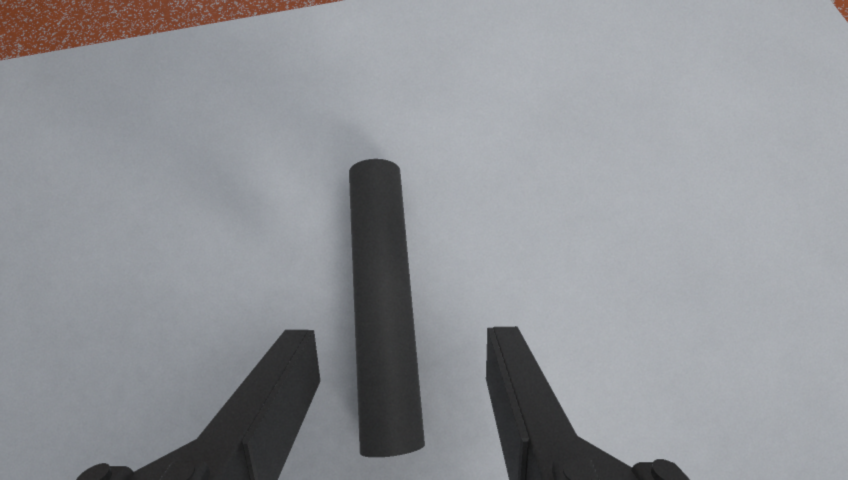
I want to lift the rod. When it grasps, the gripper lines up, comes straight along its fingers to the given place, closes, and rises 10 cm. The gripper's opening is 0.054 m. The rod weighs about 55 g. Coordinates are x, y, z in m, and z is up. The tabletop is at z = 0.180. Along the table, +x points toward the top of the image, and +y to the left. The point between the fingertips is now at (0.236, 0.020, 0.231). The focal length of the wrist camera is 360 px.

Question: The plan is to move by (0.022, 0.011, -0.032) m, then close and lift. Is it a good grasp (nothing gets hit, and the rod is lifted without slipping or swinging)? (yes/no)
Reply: yes

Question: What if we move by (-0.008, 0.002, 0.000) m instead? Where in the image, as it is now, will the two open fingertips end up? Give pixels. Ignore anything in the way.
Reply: (310, 382) and (482, 380)

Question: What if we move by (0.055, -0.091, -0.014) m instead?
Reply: (565, 213) and (702, 210)

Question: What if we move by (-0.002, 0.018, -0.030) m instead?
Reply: (295, 360) and (429, 358)

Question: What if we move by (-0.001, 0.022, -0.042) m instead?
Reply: (296, 357) and (420, 356)

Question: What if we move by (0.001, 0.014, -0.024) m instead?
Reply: (300, 353) and (439, 352)
